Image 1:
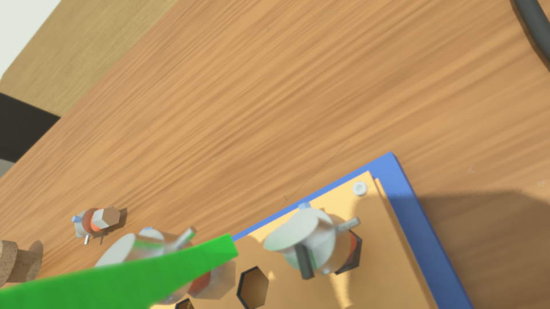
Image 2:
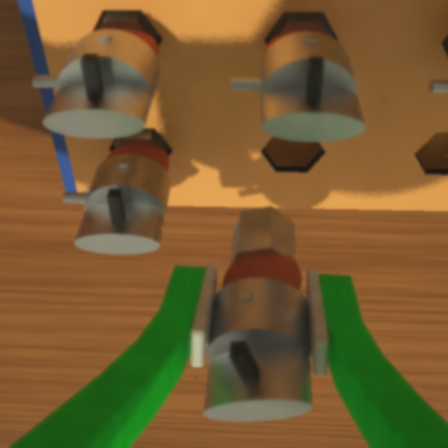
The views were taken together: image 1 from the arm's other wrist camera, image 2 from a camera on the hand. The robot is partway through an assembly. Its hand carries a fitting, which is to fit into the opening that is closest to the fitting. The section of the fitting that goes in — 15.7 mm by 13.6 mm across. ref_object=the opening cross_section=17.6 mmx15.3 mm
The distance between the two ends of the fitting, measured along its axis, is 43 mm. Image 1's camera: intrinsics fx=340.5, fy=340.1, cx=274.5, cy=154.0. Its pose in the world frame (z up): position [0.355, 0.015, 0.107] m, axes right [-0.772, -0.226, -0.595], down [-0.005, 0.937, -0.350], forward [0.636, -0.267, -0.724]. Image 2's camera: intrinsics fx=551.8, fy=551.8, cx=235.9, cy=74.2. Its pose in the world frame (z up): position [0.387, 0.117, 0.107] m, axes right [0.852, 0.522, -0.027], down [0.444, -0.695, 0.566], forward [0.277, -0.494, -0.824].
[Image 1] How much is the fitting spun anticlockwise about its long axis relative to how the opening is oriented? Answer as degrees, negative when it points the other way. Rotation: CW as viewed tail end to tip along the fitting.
17
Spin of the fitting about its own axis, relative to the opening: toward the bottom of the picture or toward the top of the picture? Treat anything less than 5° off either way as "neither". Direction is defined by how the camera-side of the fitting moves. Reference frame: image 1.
Up
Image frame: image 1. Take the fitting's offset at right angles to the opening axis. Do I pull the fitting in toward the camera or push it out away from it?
Push it out away from the camera, 8.3 mm.
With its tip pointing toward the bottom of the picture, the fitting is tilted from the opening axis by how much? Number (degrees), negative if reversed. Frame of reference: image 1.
0
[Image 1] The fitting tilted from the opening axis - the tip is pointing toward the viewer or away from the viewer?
Away
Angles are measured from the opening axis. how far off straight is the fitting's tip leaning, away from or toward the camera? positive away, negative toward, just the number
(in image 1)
+3°
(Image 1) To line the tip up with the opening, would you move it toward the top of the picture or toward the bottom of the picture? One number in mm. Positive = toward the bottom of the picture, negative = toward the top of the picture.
3.1
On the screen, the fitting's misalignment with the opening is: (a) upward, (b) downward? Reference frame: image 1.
(a) upward
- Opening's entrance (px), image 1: [252, 288]
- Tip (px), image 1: [221, 276]
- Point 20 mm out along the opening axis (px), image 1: [218, 284]
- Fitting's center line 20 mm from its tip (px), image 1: [177, 270]
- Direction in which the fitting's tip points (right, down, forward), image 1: [0.56, 0.36, 0.75]
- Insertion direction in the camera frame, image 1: [0.59, 0.35, 0.72]
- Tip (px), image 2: [263, 226]
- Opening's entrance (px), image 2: [293, 152]
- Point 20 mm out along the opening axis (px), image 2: [297, 205]
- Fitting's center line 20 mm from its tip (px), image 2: [260, 298]
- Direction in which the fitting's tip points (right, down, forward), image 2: [0.07, -0.55, 0.83]
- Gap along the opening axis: 27.3 mm
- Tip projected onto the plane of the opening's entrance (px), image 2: [262, 150]
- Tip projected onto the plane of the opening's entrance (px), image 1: [268, 282]
